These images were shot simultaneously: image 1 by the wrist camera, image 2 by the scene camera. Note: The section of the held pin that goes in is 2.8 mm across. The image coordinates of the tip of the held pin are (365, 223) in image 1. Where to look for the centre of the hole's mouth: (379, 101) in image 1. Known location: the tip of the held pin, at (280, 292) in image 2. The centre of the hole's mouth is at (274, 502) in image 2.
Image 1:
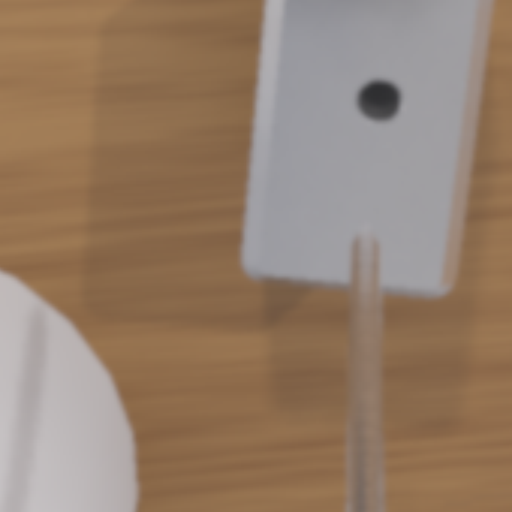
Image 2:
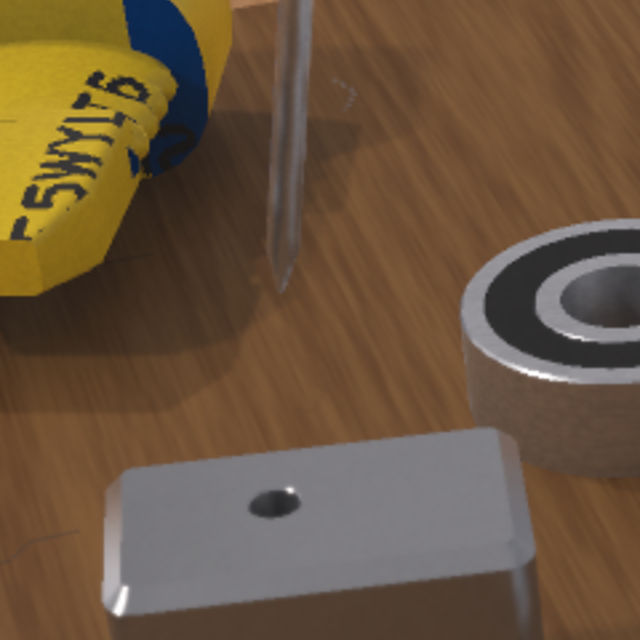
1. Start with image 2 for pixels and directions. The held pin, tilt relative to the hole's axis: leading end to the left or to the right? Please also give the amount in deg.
9.9° left
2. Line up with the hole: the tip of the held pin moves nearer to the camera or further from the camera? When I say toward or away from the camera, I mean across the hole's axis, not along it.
further
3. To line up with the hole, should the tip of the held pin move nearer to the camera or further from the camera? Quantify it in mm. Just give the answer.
2 mm further
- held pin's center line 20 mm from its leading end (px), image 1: (365, 364)
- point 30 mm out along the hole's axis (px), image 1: (386, 232)
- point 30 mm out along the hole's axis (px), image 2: (228, 203)
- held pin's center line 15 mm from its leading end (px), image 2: (289, 132)
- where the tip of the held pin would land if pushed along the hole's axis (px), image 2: (311, 507)
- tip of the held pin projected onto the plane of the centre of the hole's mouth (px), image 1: (362, 129)
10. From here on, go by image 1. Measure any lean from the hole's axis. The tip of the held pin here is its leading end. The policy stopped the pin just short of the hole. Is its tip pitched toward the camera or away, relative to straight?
Its tip is pitched toward the camera.
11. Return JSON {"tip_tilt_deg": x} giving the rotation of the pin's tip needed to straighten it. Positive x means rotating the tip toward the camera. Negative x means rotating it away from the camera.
{"tip_tilt_deg": -9.9}
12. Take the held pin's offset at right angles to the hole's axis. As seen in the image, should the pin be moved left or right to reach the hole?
Right
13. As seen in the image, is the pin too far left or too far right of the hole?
Too far left
